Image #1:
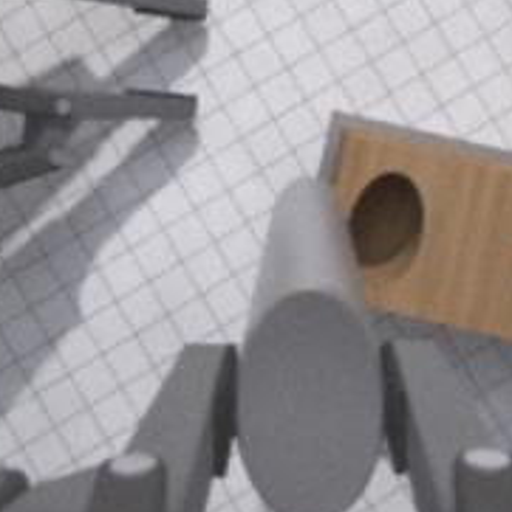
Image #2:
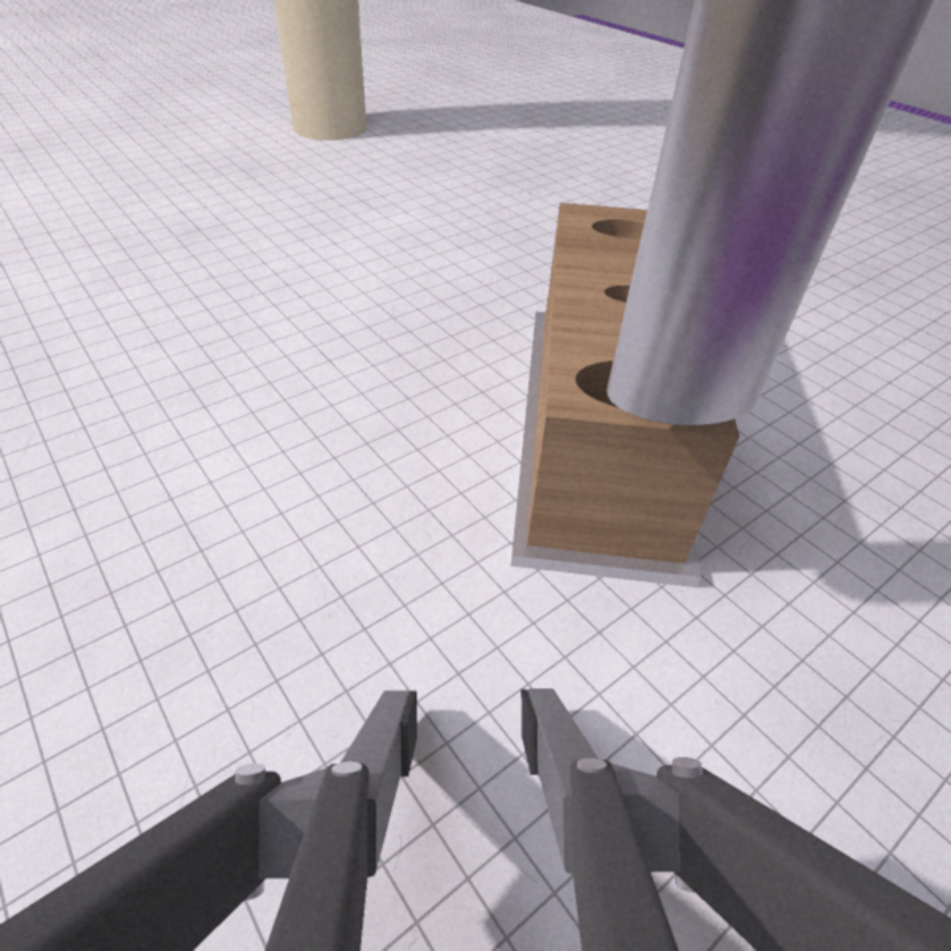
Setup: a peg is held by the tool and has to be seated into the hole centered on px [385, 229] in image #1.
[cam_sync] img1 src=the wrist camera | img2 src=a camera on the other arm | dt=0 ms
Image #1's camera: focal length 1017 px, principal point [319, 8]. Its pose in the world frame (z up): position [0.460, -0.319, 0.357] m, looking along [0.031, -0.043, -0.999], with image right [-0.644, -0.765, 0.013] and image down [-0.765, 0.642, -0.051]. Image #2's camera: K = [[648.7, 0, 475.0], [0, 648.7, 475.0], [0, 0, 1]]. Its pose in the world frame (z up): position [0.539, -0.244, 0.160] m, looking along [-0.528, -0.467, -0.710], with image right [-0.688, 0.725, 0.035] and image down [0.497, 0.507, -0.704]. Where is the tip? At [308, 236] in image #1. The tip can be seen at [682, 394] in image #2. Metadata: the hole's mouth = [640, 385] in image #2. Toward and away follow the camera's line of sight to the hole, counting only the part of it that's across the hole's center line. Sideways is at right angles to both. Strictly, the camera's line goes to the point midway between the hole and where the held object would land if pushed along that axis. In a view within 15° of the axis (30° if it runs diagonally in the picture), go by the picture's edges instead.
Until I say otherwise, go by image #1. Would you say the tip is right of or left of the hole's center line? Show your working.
Tip at [308, 236], hole at [385, 229]
Gap along the axis ≈ 14.6 mm
Pushed straight in, it lands at [308, 228]
Its miss has a component of 77.1 px left
Scale that way ≈ 3.41 px/mm
Offset = 77.1 / 3.41 = 22.6 mm
Answer: left
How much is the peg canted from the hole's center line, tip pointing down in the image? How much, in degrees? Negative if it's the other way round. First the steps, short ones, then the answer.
Tip at [308, 236]
50 mm back along its center line: [308, 274]
If it were straight, that would be at [308, 274]
The difference has a component of 0.0 px down in the image
At about 4.39 px/mm, that's 0.0 / 4.39 = 0.0 mm
Its tail end leans asin(0.0 / 50) = 0° that way
Answer: 0
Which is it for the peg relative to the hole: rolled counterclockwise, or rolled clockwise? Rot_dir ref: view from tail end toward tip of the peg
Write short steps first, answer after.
Across its tip, its midline runs from [271, 237] to [344, 236]
Matched to the hole, that would run from [272, 228] to [344, 245]
So it's rolled about 14° counterclockwise
Answer: counterclockwise
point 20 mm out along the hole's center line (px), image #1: [391, 241]
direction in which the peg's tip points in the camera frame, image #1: [-0.01, 0.05, 1.00]
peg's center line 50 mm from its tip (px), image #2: [759, 160]
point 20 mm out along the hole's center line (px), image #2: [658, 319]
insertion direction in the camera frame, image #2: [-0.04, 0.70, 0.71]
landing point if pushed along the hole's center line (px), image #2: [666, 443]
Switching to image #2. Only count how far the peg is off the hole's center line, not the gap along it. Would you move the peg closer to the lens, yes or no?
No
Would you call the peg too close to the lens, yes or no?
Yes
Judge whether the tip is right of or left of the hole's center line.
right
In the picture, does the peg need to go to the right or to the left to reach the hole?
It needs to go to the left.
